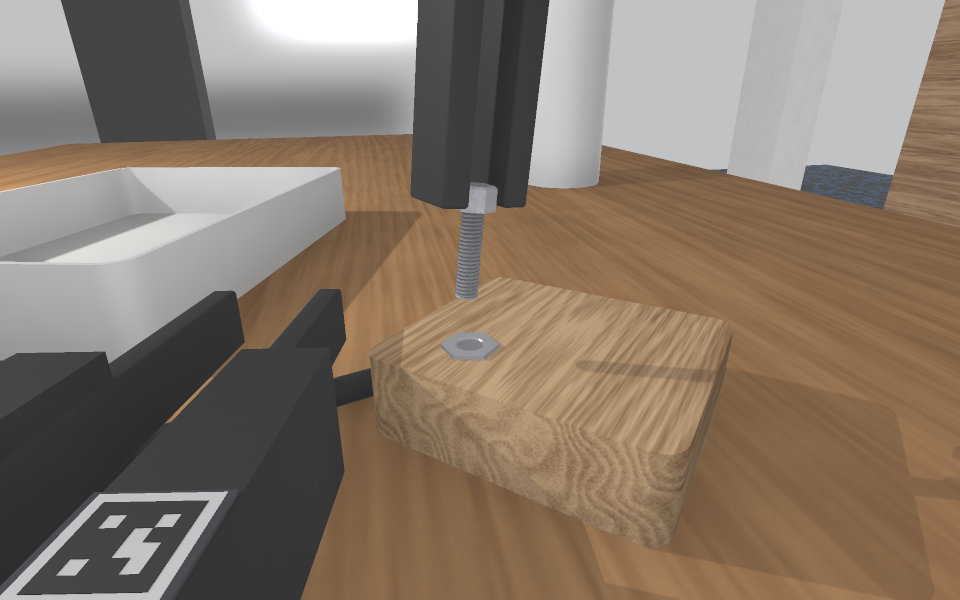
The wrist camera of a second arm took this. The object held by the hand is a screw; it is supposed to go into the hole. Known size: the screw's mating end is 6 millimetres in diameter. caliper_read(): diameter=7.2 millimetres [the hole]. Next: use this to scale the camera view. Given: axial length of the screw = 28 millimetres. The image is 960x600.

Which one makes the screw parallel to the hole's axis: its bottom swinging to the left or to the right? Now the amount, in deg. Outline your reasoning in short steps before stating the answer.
Bottom at [466, 296]
20 mm back along its center line: [472, 218]
If it were straight, that would be at [464, 219]
The difference has a component of 8.0 px to the right
At about 4.14 px/mm, that's 8.0 / 4.14 = 1.9 mm
Its upper end leans asin(1.9 / 20) = 5° that way, so its bottom points to the left
So: 5 degrees right
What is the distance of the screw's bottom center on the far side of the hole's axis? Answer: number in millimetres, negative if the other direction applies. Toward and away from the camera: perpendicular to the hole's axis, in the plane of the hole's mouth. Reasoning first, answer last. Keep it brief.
Bottom at [466, 296], hole at [469, 343]
Gap along the axis ≈ 15.5 mm
Pushed straight in, it lands at [467, 350]
Its miss has a component of 6.6 px nearer to the camera
Scale that way ≈ 1.71 px/mm
Offset = 6.6 / 1.71 = 3.9 mm
So: -3.9
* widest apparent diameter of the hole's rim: 26 px
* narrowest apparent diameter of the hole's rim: 12 px
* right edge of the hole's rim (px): [482, 343]
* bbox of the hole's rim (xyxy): [456, 337, 482, 349]
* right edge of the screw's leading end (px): [477, 297]
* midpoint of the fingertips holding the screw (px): [467, 202]
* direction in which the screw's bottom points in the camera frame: [-0.08, 0.94, 0.34]
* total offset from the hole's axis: 3.9 mm
